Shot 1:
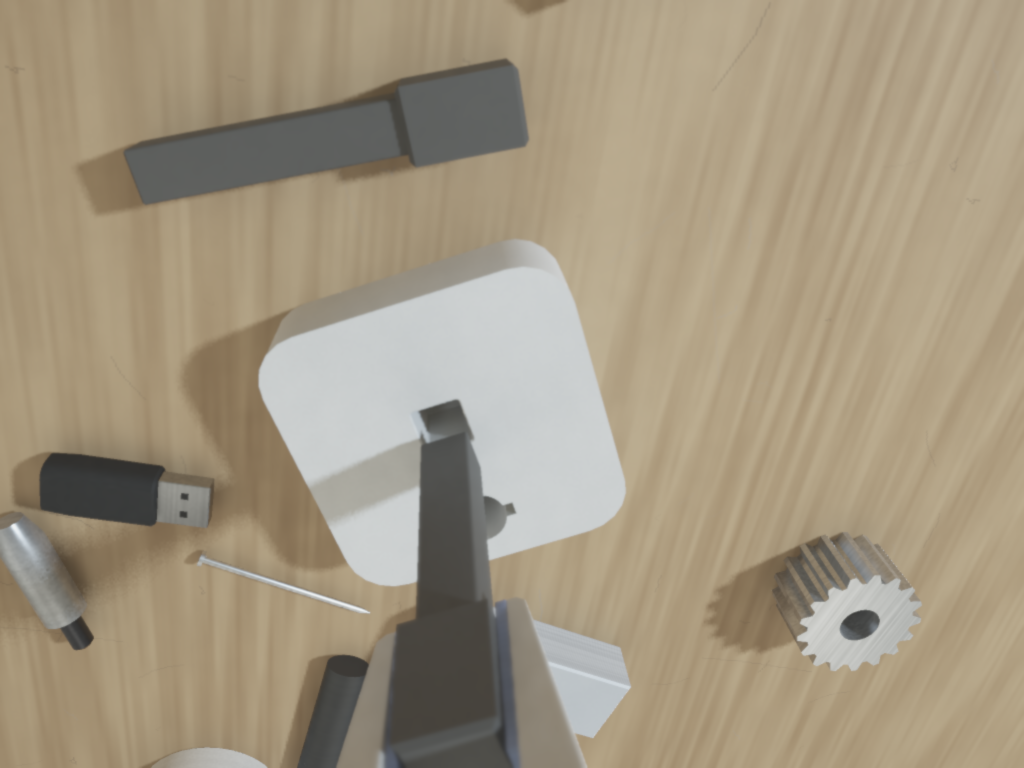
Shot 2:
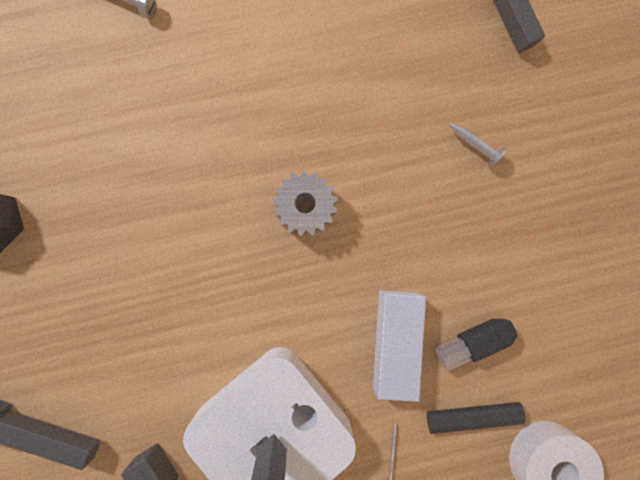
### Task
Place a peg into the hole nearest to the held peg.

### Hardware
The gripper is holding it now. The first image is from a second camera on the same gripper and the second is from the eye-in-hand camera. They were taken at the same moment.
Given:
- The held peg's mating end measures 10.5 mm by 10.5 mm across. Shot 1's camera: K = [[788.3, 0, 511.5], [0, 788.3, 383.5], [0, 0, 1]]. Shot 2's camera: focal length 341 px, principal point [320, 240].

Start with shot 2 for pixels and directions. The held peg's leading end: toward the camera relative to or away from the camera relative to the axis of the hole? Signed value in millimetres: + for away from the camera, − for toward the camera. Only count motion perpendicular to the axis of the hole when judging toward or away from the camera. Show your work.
Shot 2: tip at [272, 448], hole at [264, 451]
Shot 1: tip at [451, 456], hole at [442, 427]
Let g be the gap along the axis, d the offset away from shot 2's camera, and s the offset to the right in shot 2
s ≈ 3.5 mm
In shot 2 it looks -2.0 mm out along the axis: 0.51 g + 0.86 d - 0.01 s = -2.0
In shot 1 it looks 6.3 mm out along the axis: 0.5 g - 0.46 d + 0.73 s = 6.3
Solving: g = 3.5 mm, d = -4.4 mm
Answer: -4.4

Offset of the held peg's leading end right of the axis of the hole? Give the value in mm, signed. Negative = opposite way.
+3.5
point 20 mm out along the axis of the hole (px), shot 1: [442, 478]
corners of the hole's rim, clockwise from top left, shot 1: [409, 413], [458, 399], [474, 440], [426, 454]
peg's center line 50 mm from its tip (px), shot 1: [456, 630]
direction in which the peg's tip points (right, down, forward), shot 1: [-0.08, -0.48, 0.87]
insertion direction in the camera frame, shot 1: [-0.08, -0.45, 0.89]
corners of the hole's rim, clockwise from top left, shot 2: [249, 450], [266, 435], [280, 452], [263, 467]
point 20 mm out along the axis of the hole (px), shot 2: [258, 478]
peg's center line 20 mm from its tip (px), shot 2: [268, 474]
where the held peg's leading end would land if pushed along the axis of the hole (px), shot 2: [273, 444]
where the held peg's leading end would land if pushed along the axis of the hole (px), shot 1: [450, 448]
